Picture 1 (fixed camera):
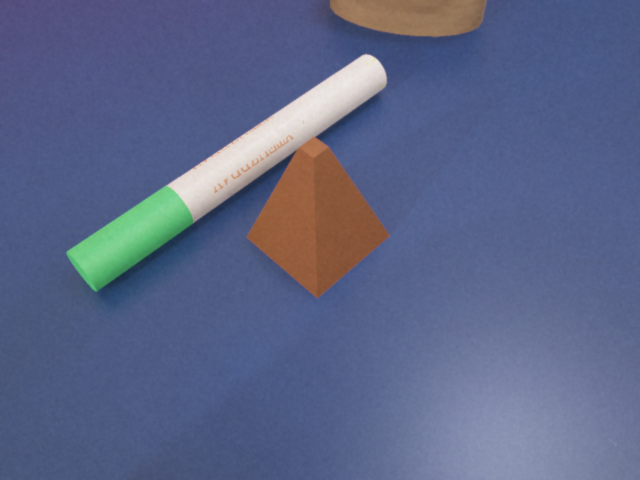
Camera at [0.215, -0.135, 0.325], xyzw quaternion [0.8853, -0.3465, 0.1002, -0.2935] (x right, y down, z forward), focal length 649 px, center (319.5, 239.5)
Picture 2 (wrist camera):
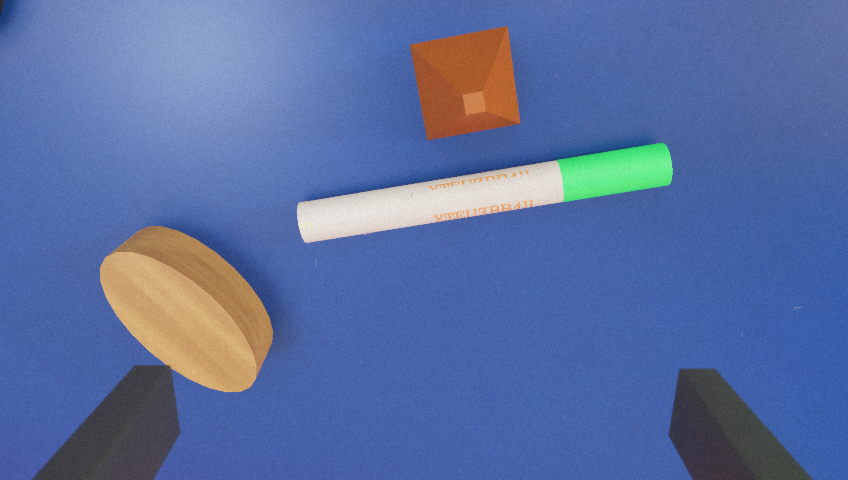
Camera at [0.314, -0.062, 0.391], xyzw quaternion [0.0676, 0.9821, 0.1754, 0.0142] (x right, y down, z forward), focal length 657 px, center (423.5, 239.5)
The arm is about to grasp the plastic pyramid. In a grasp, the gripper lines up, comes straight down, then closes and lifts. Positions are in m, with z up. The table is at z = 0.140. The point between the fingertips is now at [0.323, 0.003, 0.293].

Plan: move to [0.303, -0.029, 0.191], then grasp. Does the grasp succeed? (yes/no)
no
